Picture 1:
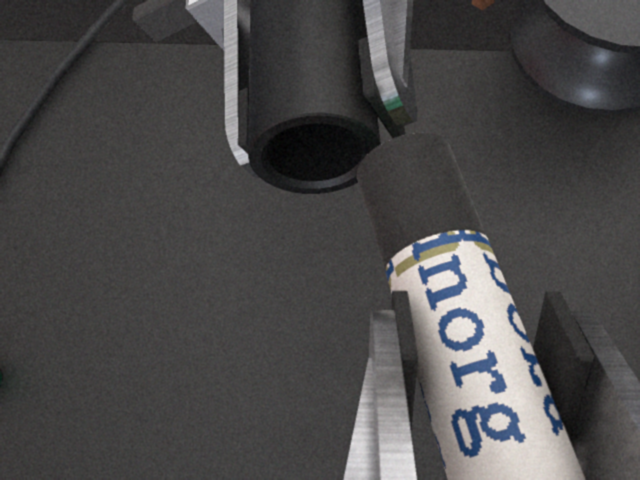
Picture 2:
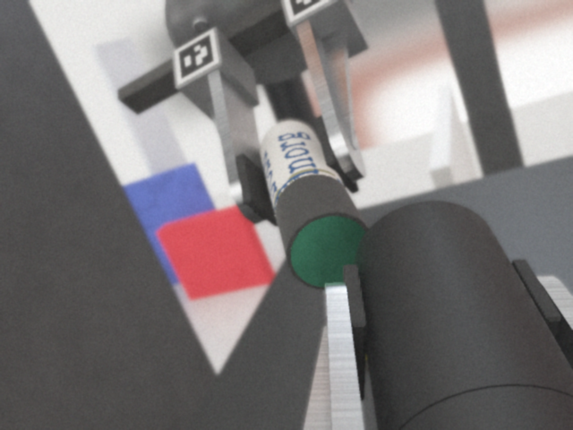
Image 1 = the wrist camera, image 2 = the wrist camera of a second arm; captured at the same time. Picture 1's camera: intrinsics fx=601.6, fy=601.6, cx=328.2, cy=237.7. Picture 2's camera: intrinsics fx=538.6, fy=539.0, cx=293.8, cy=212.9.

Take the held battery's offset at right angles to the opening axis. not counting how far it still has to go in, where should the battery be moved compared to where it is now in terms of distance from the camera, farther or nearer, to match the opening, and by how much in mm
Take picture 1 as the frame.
farther, 4.5 mm
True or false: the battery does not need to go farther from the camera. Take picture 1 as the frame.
False
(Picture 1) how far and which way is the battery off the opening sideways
17.0 mm right
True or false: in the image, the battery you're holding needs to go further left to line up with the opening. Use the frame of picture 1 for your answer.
True
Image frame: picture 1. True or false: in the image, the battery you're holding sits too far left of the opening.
False
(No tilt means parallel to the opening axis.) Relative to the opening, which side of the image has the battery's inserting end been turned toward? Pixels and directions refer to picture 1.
Left
